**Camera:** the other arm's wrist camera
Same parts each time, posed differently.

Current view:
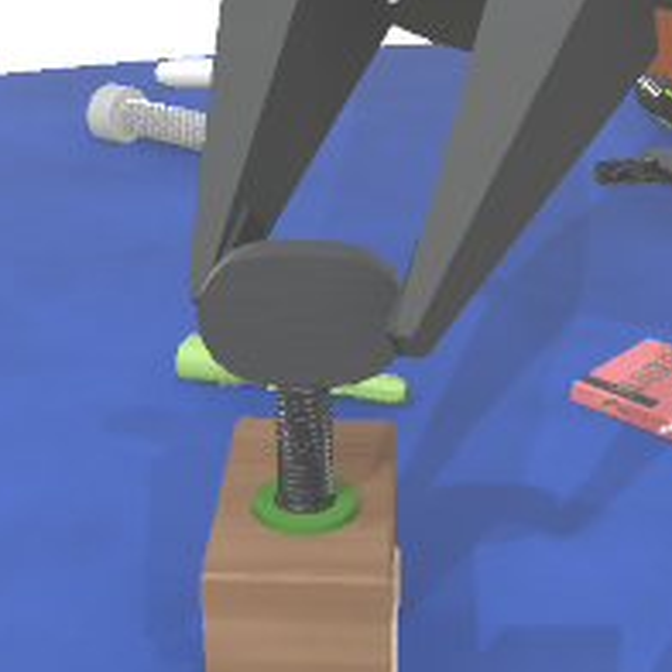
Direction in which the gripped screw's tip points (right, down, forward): [-0.02, 0.84, 0.54]

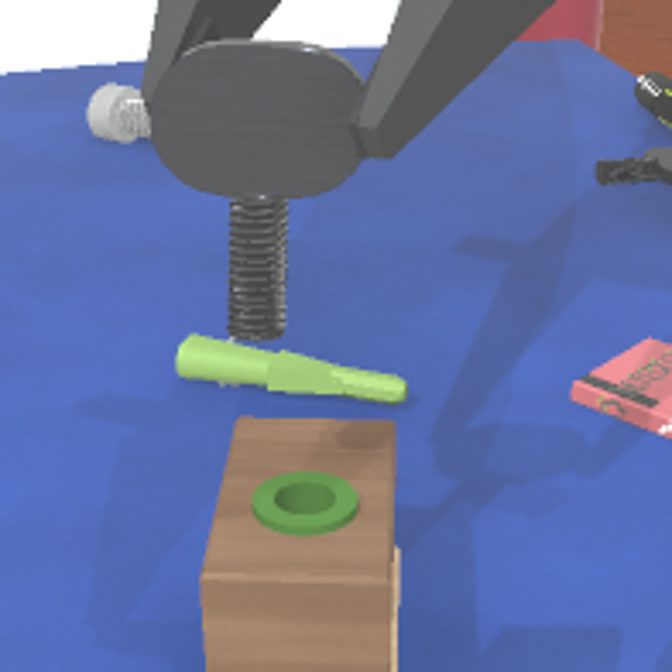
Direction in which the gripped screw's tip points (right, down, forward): [-0.05, 0.89, 0.46]

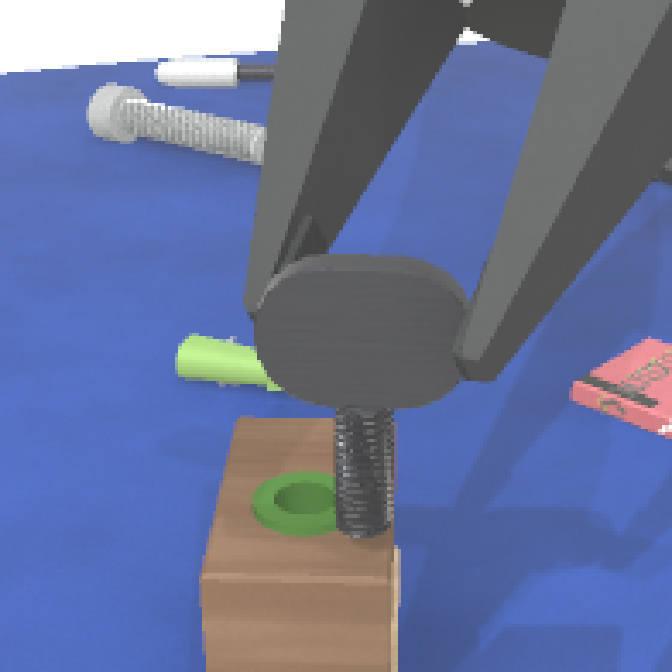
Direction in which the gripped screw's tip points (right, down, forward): [-0.02, 0.84, 0.54]

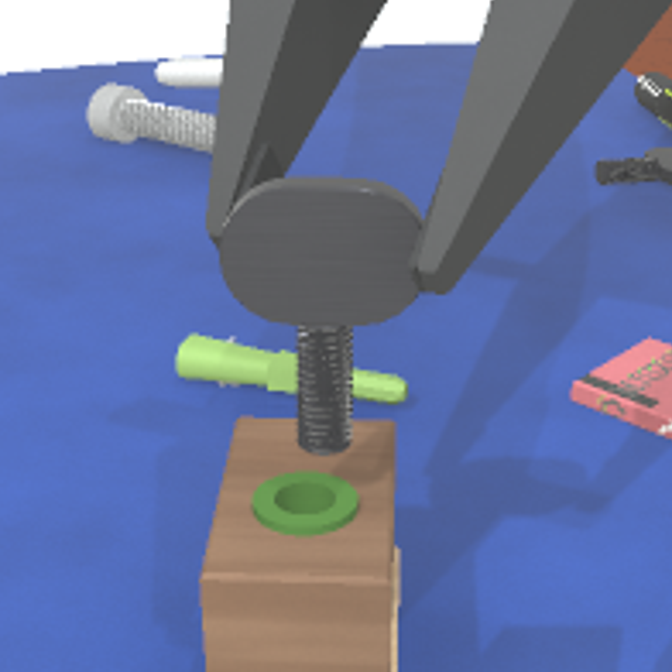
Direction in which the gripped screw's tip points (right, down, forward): [-0.02, 0.86, 0.51]

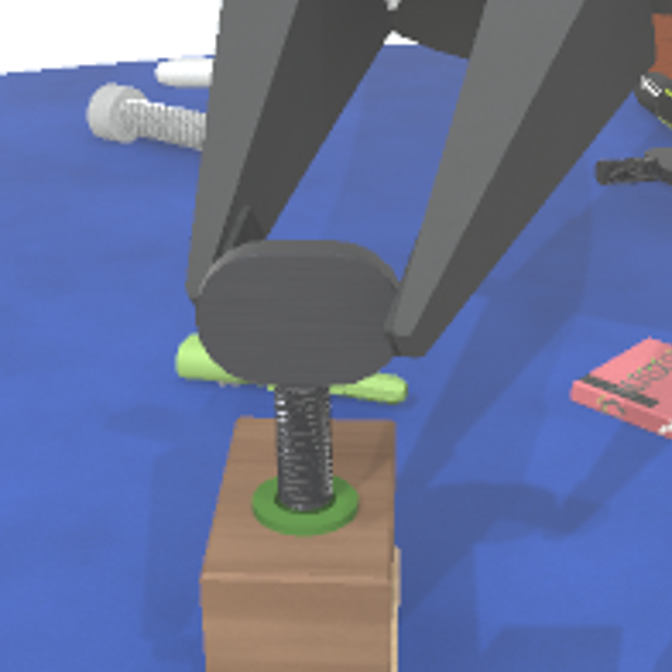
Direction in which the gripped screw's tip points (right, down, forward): [-0.01, 0.84, 0.54]

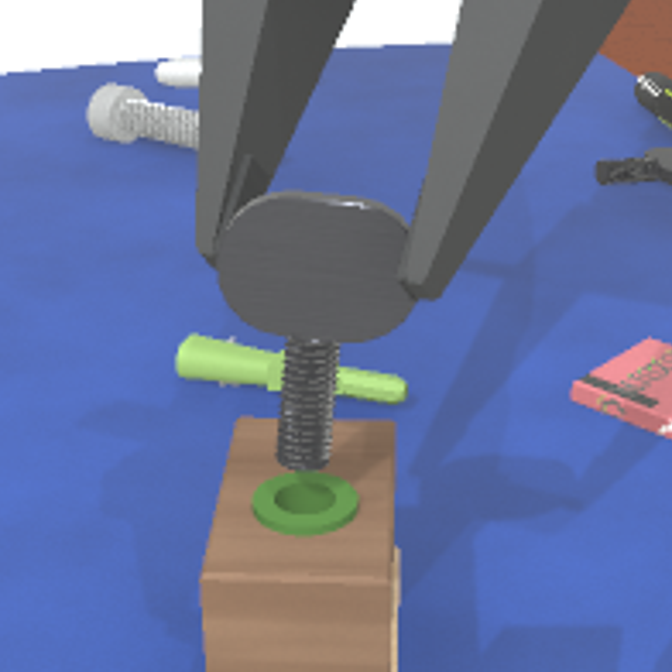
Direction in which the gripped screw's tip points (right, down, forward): [-0.11, 0.90, 0.42]

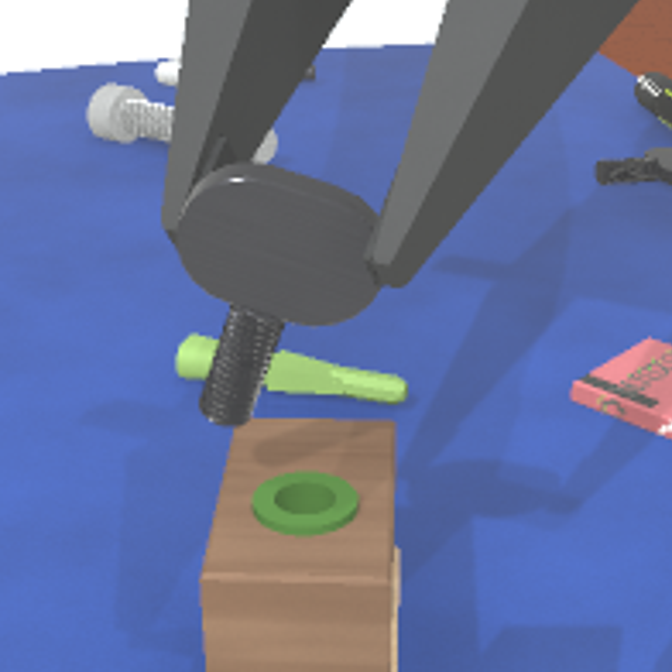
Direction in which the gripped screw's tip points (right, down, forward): [-0.34, 0.71, 0.62]

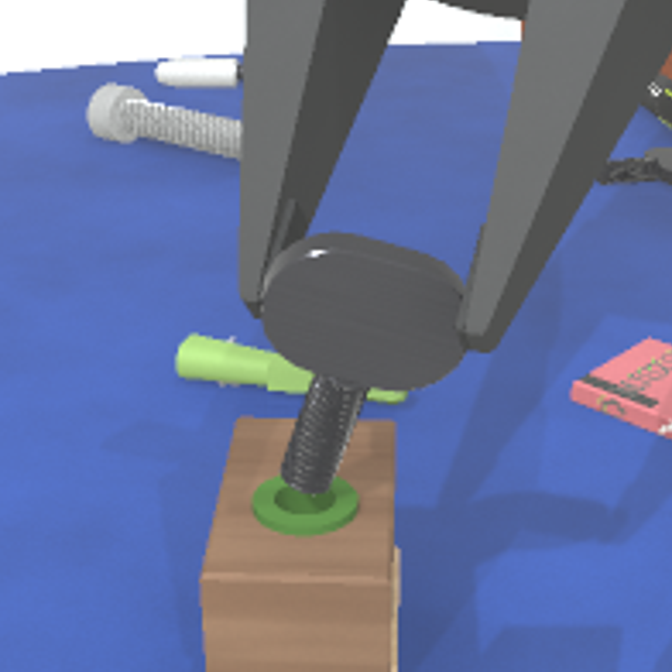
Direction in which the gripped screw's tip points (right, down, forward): [-0.32, 0.72, 0.61]
